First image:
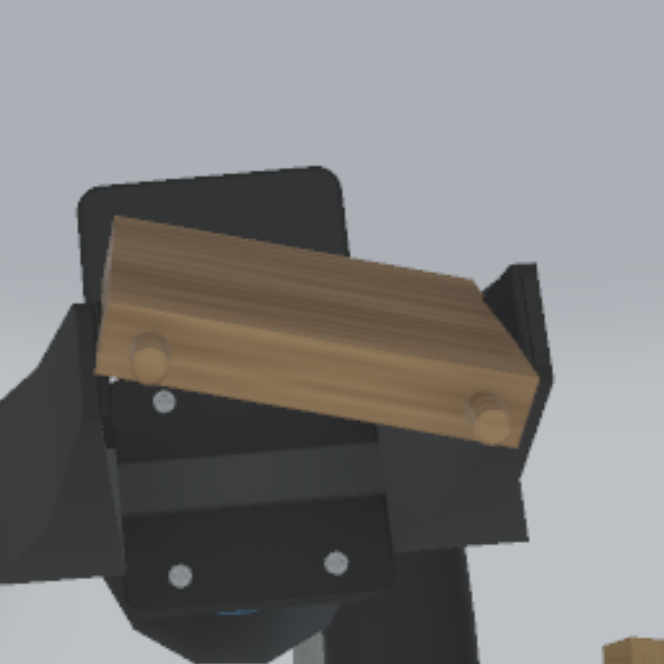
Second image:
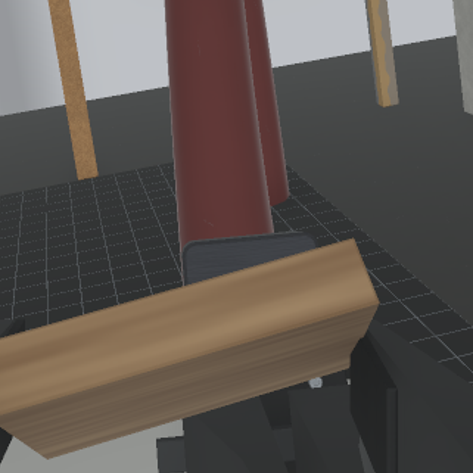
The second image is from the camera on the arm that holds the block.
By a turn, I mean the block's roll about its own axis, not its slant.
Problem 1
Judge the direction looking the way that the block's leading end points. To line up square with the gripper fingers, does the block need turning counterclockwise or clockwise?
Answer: Clockwise
